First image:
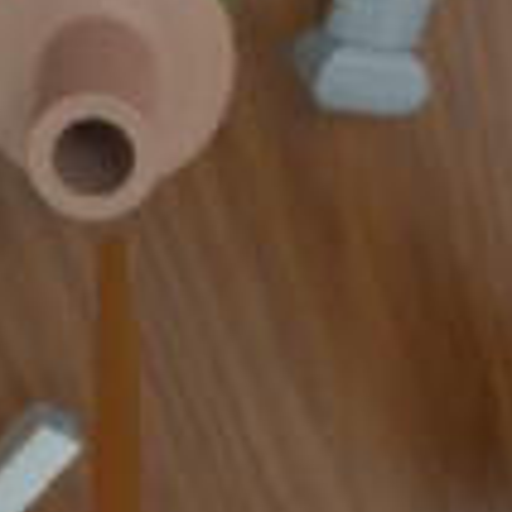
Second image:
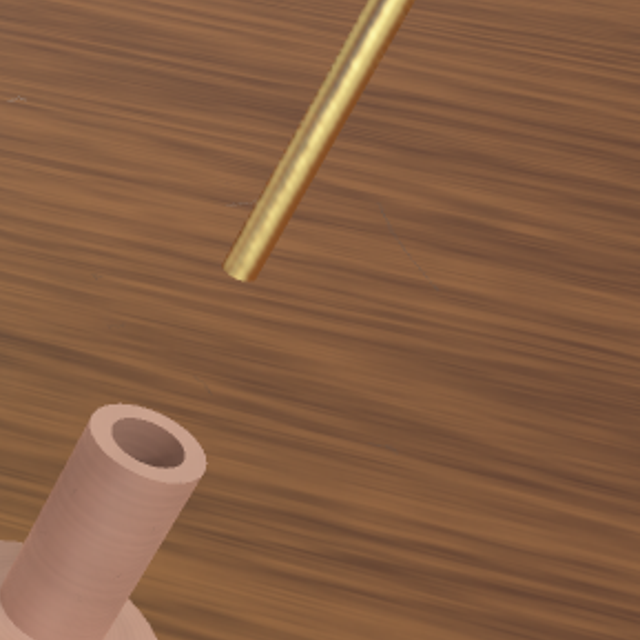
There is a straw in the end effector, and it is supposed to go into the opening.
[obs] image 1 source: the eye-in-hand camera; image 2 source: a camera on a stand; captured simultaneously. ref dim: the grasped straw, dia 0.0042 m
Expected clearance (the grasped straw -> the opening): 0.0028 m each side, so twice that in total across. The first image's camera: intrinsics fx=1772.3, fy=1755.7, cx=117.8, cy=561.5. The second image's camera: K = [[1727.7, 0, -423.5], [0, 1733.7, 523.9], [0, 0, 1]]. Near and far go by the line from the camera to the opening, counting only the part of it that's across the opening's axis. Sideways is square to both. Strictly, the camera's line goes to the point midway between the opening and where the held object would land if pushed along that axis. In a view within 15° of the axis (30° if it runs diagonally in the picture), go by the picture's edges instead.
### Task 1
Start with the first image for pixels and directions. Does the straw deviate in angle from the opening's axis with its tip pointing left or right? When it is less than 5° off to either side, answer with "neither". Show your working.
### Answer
Tip at (117, 253)
50 mm back along its center line: (117, 498)
If it were straight, that would be at (109, 498)
The difference has a component of 7.9 px right
At about 12.31 px/mm, that's 7.9 / 12.31 = 0.6 mm
Its rear end leans asin(0.6 / 50) = 1° that way, so its tip points left
Answer: neither

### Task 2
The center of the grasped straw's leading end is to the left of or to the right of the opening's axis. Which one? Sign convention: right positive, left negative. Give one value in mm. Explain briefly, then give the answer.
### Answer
Tip at (117, 253), opening at (93, 157)
Gap along the axis ≈ 28.0 mm
Pushed straight in, it lands at (120, 159)
Its miss has a component of 27.1 px right
Scale that way ≈ 8.48 px/mm
Offset = 27.1 / 8.48 = 3.2 mm
Answer: 3.2

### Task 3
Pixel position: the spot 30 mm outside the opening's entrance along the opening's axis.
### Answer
(86, 260)

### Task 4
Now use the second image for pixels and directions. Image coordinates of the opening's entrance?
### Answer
(148, 442)

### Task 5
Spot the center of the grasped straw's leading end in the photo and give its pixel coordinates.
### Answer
(239, 270)

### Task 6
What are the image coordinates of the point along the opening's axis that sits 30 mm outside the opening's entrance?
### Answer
(258, 248)

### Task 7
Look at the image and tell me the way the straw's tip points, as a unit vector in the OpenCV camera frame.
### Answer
[-0.21, 0.72, 0.66]

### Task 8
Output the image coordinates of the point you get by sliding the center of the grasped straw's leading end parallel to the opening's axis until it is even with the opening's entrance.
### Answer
(137, 451)
